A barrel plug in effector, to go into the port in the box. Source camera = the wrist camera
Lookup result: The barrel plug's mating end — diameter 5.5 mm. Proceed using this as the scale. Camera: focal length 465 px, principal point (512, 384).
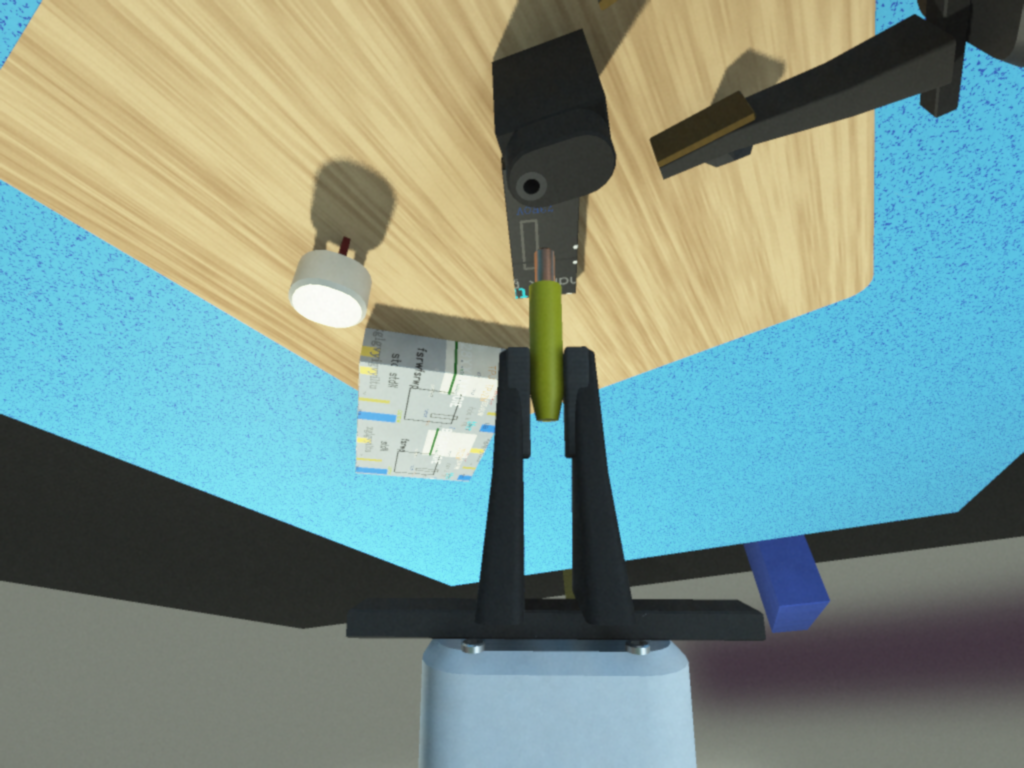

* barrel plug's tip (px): (544, 250)
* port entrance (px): (531, 186)
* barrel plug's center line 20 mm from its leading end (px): (545, 318)
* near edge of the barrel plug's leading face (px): (543, 247)
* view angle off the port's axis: 32°
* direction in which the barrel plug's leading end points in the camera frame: [0.00, -0.98, 0.22]
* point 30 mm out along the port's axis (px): (538, 243)
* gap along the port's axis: 41.1 mm
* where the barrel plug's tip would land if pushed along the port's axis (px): (534, 169)
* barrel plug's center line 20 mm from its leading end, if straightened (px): (550, 301)

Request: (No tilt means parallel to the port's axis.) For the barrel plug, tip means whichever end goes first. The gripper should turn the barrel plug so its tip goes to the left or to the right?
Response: So the tip goes to the left.

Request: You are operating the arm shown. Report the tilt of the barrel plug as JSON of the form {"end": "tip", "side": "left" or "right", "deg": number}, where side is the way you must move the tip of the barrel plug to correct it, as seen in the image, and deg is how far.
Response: {"end": "tip", "side": "left", "deg": 5}

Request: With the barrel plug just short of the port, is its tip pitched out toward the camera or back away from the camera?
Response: Out toward the camera

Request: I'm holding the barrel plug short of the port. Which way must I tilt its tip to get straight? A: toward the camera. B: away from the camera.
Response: B

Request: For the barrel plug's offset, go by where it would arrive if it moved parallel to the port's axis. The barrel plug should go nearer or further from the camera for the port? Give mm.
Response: Further, 5.8 mm.
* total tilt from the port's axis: 23°
